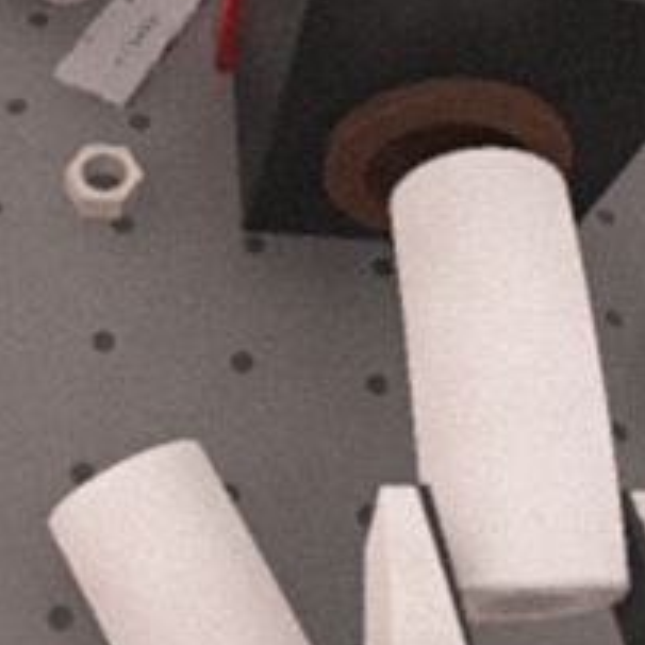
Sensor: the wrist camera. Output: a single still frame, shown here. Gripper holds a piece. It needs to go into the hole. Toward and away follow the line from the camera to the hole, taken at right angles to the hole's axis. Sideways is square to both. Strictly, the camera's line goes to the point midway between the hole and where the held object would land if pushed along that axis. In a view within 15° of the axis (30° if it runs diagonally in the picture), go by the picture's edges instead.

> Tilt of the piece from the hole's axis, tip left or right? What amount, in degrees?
0°

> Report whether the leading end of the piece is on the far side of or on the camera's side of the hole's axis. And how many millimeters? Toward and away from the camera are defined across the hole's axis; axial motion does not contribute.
Camera's side, 7 mm

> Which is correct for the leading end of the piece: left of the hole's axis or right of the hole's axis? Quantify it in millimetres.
Right, 4 mm

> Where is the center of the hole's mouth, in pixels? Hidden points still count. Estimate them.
[449, 173]

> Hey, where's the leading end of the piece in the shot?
[478, 200]

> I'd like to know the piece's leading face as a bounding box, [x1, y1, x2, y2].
[391, 149, 565, 245]

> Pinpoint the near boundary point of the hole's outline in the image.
[438, 124]

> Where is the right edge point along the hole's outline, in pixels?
[532, 162]

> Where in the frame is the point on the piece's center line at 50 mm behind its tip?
[521, 515]

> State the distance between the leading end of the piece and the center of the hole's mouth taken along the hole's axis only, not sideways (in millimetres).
11 mm

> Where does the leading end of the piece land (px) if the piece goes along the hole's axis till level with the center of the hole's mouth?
[468, 145]
